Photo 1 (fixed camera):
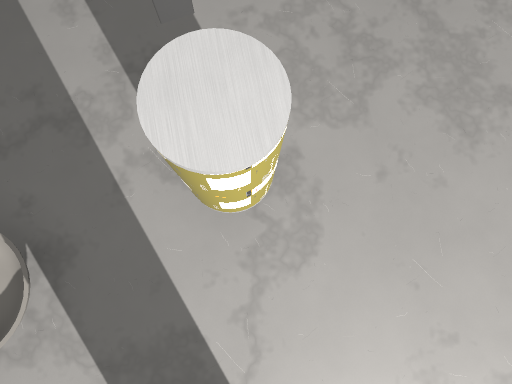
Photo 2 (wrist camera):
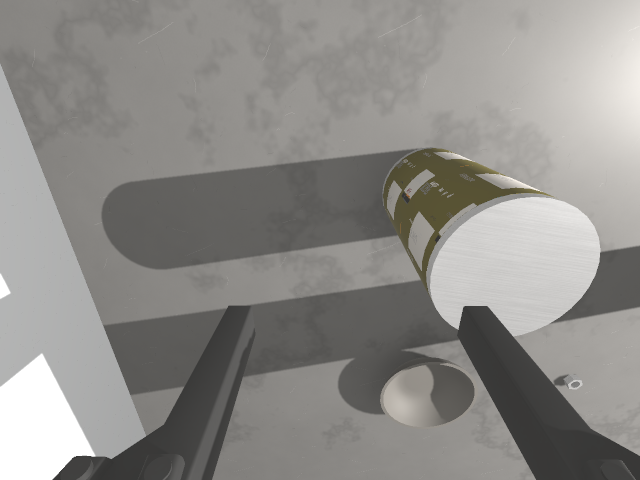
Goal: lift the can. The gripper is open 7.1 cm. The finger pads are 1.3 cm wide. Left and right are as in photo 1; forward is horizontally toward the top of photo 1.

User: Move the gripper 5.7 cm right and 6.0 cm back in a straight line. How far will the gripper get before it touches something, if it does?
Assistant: All the way
